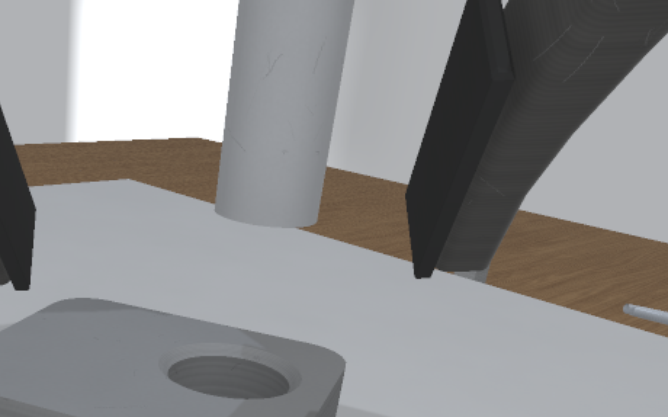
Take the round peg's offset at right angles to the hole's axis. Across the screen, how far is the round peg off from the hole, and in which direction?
2.9 mm to the right

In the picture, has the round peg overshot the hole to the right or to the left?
It has overshot to the right.

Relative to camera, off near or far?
Far

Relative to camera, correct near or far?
Near

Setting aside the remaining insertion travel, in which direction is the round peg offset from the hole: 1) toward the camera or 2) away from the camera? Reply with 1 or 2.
2
